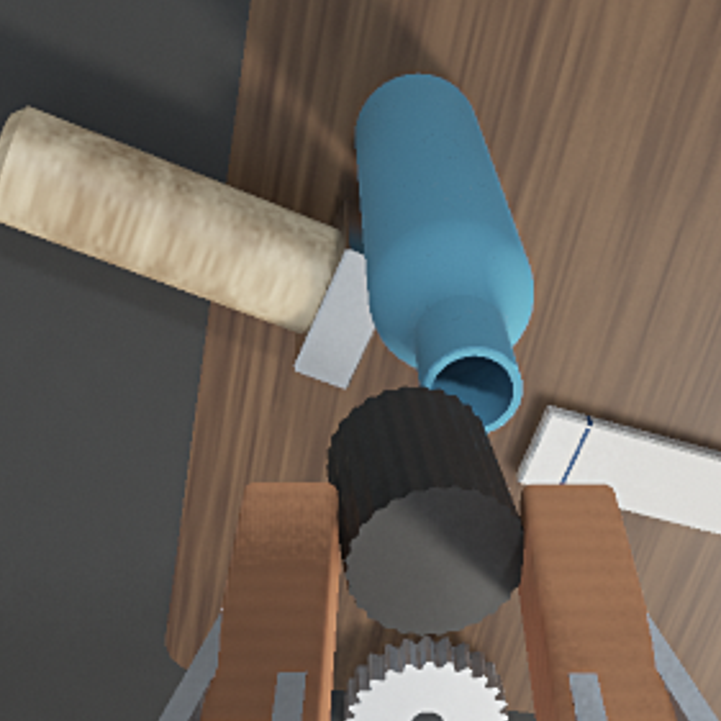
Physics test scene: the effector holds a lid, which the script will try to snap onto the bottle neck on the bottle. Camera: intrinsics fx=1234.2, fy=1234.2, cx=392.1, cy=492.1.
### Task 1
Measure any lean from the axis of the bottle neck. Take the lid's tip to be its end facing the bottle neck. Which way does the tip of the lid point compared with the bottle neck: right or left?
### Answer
Left
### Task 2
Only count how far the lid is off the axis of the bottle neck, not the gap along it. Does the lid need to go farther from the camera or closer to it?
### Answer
Closer to the camera, by 2 mm.
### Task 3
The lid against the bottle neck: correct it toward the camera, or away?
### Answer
toward the camera
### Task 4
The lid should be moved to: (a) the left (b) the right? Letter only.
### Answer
b
